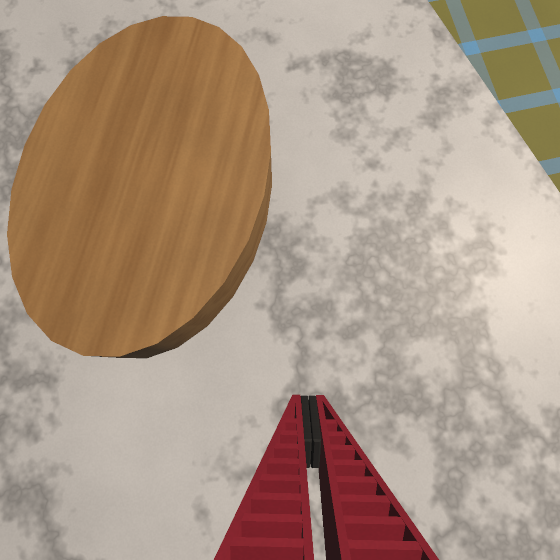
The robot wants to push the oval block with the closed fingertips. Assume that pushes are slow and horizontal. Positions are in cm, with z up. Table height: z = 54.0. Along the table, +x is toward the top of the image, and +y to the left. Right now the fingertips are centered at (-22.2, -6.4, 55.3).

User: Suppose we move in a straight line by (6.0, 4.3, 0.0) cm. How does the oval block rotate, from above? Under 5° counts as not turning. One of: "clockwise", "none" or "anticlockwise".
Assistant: none
